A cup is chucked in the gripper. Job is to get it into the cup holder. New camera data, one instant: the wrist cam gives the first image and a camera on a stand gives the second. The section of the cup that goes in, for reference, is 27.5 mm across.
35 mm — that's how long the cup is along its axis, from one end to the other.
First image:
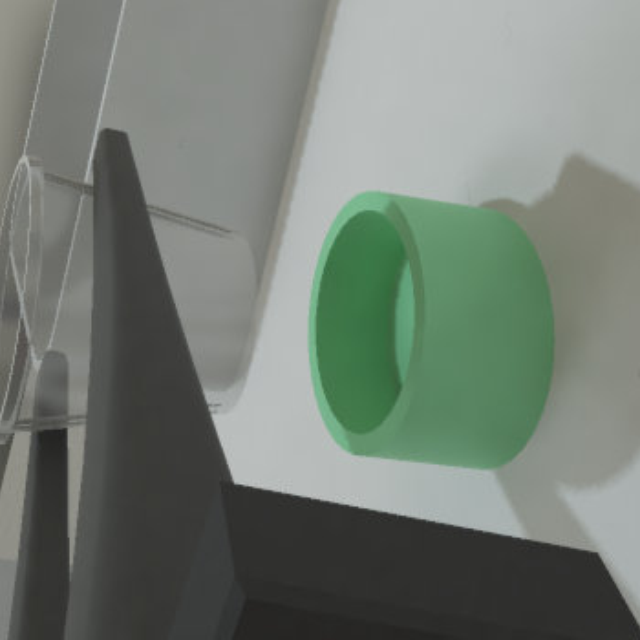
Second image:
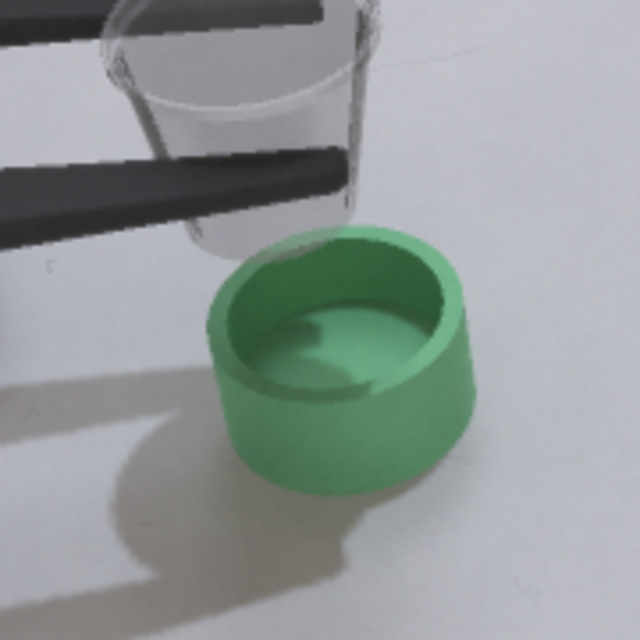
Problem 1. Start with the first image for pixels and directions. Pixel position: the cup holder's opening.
(360, 318)
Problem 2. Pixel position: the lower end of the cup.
(227, 320)
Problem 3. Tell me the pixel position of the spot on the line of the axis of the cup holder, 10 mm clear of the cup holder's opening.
(304, 311)
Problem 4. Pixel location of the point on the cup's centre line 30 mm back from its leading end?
(39, 298)
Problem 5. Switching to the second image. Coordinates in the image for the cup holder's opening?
(335, 311)
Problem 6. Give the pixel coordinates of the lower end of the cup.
(269, 206)
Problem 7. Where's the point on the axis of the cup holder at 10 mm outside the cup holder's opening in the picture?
(327, 266)
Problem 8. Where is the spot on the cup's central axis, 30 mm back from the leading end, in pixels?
(245, 54)
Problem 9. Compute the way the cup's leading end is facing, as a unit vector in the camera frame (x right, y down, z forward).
[0.03, 0.81, 0.59]
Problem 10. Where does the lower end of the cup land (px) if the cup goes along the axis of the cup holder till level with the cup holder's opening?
(292, 322)
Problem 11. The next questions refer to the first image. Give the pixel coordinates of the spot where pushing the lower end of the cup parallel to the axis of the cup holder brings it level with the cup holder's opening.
(378, 340)
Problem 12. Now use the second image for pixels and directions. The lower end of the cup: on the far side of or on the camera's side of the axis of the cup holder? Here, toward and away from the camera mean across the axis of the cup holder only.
camera's side
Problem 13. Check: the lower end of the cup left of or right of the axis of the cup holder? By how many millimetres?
left, 7 mm
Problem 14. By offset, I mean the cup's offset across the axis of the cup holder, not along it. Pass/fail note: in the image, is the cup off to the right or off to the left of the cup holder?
Off to the left
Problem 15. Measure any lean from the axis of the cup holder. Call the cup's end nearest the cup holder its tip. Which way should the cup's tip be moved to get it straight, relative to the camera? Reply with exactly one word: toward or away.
away
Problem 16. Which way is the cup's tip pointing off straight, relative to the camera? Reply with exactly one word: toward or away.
toward
